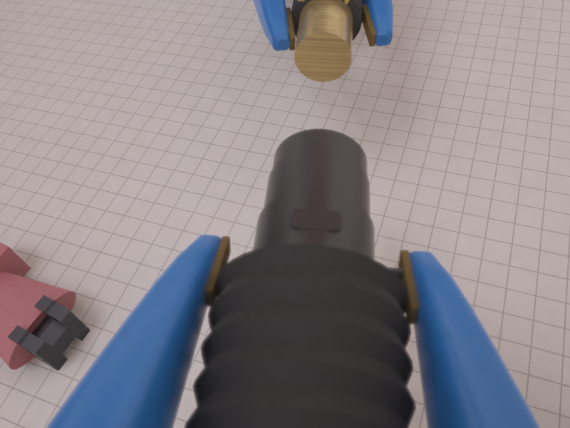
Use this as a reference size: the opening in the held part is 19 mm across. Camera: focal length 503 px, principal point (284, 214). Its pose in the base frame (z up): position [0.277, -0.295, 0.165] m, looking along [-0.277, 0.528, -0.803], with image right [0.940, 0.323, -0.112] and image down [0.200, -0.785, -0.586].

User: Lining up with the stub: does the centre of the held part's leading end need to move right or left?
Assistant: left

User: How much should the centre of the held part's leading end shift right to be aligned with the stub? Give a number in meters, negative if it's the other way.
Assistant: -0.002

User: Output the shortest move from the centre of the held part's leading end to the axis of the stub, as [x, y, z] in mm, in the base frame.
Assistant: [-1.5, -0.3, 1.2]

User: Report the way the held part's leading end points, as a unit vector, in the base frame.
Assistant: [-0.24, 0.97, -0.05]

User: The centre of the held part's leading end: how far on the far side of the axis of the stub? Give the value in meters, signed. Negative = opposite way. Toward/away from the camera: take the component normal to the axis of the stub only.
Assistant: +0.001

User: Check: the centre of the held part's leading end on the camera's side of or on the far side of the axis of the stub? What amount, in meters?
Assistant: far side, 0.001 m

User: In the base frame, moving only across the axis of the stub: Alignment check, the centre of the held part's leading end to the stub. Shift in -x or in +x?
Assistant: -x
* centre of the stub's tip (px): (322, 58)
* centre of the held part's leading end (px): (320, 163)
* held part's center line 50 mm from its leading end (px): (307, 337)
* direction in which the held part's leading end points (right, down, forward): [0.10, -0.78, 0.62]
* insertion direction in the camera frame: [0.10, -0.78, 0.62]
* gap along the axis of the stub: 0.046 m
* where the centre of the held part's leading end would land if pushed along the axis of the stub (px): (327, 61)
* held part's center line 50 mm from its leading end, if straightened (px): (307, 337)
